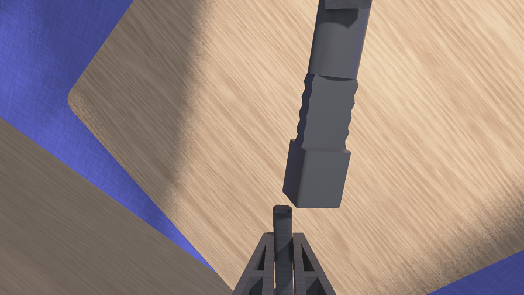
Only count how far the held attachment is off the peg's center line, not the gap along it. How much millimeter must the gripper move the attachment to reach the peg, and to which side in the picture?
10.0 mm to the left

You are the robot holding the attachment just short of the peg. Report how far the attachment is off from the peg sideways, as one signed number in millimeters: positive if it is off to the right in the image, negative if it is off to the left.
+10.0 mm

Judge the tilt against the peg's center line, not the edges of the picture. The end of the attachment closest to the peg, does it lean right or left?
It leans left.

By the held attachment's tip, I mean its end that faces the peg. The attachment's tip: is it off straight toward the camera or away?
Toward, by 11°.

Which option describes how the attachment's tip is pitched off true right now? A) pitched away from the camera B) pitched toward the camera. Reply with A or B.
B

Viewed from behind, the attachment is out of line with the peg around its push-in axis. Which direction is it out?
Counterclockwise

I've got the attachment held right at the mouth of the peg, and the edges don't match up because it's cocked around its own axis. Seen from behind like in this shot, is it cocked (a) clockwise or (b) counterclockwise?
b
